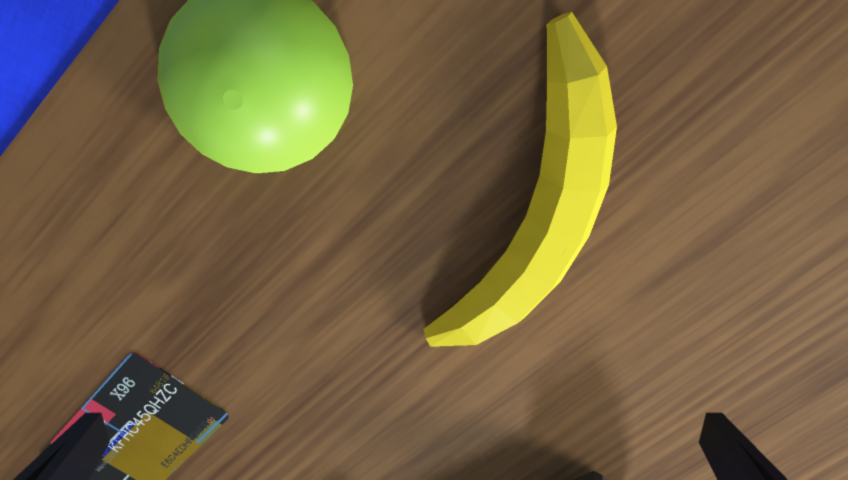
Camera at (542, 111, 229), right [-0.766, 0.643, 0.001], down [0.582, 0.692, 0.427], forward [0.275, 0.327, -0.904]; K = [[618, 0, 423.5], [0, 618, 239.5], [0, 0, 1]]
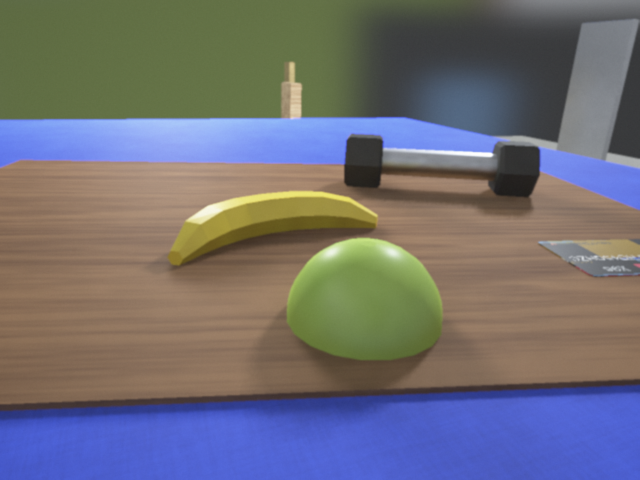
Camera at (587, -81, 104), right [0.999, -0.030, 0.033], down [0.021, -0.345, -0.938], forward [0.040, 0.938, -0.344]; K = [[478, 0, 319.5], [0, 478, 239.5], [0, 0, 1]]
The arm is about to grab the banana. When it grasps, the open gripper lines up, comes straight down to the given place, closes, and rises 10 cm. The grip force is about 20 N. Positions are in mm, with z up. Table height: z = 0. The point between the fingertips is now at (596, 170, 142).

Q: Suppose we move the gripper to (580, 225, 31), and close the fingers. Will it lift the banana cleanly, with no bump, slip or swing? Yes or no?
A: No

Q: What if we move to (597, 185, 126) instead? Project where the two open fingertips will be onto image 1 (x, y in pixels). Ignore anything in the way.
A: (193, 419) and (700, 419)
